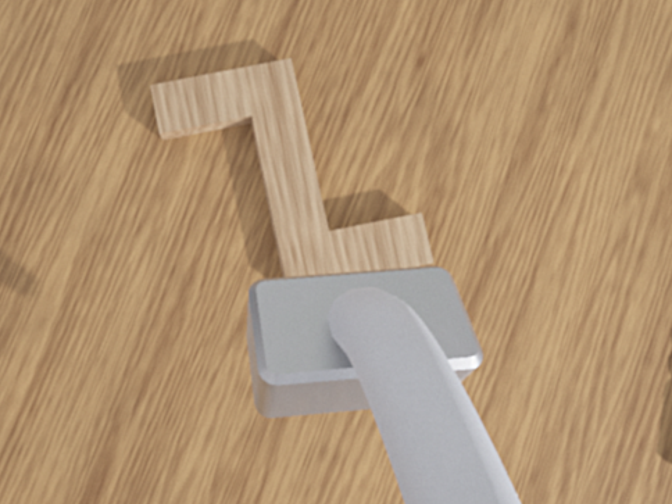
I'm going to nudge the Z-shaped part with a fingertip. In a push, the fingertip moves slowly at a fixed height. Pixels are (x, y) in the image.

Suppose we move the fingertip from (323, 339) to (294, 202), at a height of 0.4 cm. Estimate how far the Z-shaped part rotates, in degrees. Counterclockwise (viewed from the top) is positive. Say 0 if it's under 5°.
0

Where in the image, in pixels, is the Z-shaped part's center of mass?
(288, 175)

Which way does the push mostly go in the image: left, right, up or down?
up
